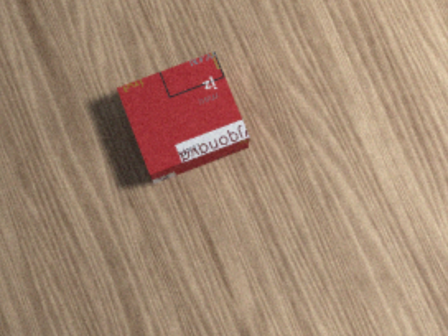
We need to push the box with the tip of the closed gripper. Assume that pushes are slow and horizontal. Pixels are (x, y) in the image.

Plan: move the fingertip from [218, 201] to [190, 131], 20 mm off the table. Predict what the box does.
It slides along with almost no turn.
